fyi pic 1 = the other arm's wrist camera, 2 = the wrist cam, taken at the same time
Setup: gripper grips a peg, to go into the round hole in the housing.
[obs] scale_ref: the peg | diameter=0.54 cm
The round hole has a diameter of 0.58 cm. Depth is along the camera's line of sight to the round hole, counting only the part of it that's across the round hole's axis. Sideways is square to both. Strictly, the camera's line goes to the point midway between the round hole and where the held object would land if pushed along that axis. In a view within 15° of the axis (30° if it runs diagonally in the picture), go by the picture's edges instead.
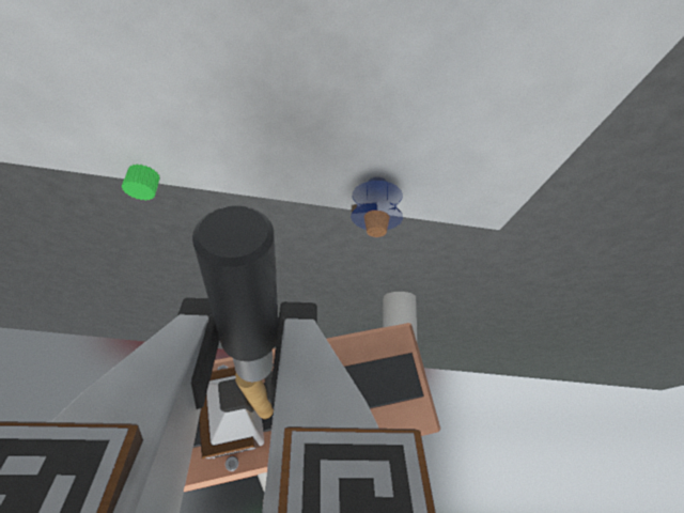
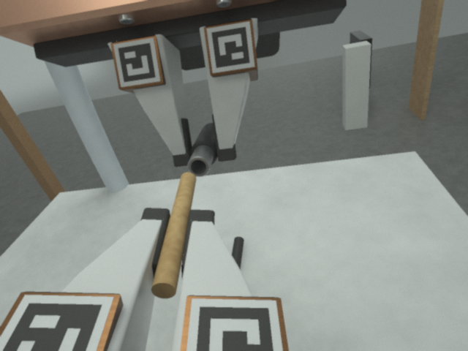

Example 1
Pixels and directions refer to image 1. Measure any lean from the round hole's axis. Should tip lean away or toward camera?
away
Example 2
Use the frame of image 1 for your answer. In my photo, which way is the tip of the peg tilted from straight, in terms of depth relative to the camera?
Toward the camera
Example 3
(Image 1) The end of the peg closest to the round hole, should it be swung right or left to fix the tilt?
It should be swung right.
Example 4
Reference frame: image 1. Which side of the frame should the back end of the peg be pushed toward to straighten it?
Left
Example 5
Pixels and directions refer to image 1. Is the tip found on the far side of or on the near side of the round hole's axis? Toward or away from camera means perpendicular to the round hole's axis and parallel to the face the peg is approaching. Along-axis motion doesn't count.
Far side
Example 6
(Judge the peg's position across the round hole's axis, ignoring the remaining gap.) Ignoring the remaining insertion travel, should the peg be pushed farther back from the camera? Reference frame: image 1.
No.
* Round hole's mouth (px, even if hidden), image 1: (254, 364)
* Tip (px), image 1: (247, 376)
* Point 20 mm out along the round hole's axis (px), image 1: (259, 396)
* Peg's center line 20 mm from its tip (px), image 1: (256, 393)
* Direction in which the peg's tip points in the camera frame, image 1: [0.05, -0.49, -0.87]
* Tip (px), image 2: (188, 178)
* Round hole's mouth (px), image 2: (198, 167)
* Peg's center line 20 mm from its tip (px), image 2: (180, 216)
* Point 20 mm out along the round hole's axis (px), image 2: (188, 191)
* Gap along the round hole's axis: 0.84 cm
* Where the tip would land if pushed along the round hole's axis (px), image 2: (192, 169)
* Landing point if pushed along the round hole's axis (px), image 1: (244, 361)
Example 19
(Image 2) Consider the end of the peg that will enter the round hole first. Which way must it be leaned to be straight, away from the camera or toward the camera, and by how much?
Away from the camera, 6°
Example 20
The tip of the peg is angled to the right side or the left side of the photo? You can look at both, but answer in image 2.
It is angled to the left side.
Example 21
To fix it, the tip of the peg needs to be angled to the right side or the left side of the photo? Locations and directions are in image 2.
It needs to be angled to the right side.
